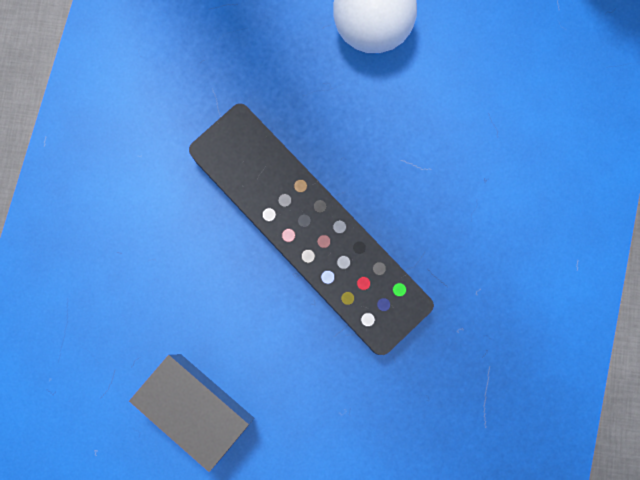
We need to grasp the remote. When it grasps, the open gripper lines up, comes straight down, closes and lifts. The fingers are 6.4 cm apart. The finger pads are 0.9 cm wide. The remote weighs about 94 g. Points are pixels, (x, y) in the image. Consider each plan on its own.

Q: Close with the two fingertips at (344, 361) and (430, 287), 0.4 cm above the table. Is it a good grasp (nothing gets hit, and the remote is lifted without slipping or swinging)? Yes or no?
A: Yes

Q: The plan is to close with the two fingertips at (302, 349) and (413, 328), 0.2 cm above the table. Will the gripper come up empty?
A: Yes.

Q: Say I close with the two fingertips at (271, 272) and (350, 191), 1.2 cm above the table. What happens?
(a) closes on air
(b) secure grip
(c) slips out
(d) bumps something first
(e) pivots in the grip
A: b

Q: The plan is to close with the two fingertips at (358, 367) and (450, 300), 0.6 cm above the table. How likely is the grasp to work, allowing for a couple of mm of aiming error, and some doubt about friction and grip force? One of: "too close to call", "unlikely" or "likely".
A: too close to call

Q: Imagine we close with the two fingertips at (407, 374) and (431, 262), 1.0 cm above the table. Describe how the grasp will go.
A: It slips out as the fingers close.

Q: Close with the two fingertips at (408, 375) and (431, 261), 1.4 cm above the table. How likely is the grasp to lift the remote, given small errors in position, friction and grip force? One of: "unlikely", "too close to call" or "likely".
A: unlikely

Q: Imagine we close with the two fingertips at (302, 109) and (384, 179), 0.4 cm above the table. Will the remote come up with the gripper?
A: No

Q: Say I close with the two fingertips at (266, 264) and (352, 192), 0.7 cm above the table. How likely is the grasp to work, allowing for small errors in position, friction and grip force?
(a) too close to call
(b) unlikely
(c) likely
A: c

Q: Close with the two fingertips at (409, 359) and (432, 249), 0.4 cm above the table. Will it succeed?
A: No

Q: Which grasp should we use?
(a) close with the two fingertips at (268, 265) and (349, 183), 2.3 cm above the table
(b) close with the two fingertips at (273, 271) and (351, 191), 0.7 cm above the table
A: (b)
